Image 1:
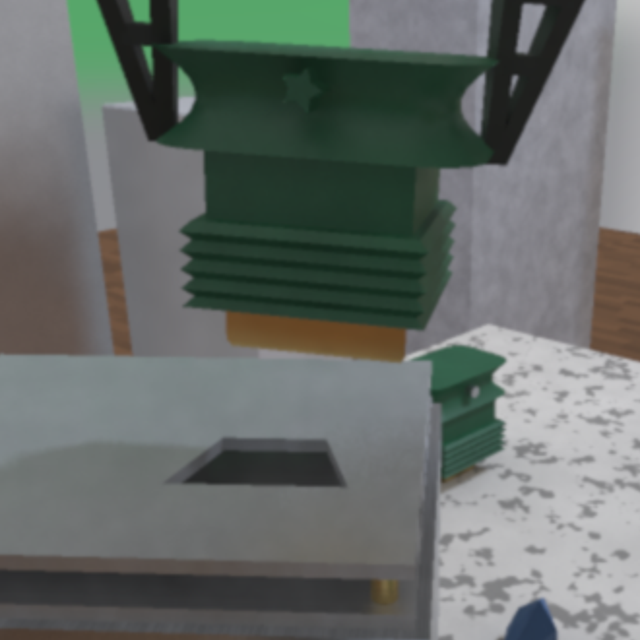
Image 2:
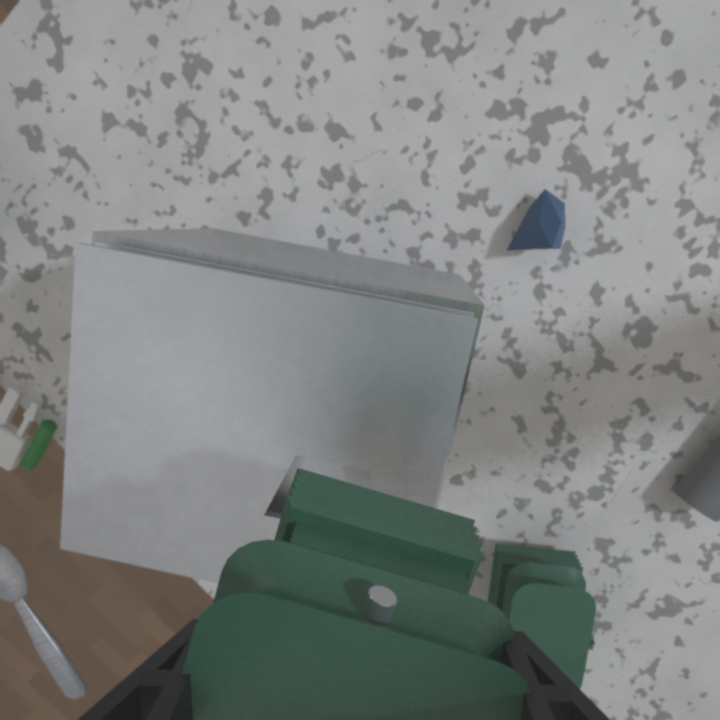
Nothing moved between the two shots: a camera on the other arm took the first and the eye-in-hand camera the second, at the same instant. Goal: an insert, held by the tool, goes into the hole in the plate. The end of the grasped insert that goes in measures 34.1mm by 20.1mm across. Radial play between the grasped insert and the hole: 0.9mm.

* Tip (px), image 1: (327, 338)
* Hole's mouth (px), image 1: (265, 460)
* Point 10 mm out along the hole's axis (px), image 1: (262, 415)
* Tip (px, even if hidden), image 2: (364, 543)
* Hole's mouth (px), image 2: (326, 495)
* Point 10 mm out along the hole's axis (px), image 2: (321, 511)
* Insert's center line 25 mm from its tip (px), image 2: (359, 607)
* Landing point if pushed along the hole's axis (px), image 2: (372, 497)
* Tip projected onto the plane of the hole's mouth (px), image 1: (332, 456)
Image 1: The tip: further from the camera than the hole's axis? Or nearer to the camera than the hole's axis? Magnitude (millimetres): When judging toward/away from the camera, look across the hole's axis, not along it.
0.2 mm further
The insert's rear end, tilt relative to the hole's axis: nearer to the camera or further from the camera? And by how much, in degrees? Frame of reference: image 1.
0°
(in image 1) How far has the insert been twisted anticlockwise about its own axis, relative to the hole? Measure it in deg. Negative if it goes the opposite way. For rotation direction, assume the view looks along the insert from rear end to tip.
-7
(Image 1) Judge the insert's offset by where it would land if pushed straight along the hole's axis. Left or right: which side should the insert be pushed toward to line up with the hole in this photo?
left
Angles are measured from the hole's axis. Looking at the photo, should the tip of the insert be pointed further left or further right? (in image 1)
It should be pointed further right.
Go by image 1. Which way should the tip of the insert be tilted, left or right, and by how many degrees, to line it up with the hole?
Right, 3 degrees
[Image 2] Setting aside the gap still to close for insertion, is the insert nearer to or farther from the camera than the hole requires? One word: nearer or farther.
nearer
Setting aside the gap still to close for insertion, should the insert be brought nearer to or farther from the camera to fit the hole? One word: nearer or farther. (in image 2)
farther
